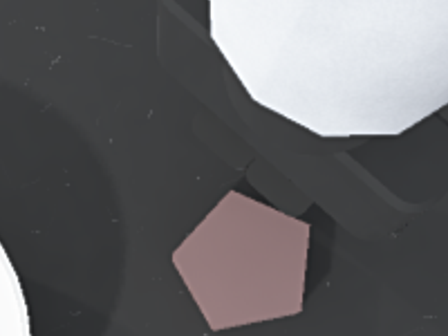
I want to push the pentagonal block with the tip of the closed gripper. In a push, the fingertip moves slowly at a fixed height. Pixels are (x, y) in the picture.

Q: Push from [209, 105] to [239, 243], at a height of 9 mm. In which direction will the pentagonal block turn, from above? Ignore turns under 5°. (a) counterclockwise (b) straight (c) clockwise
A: b
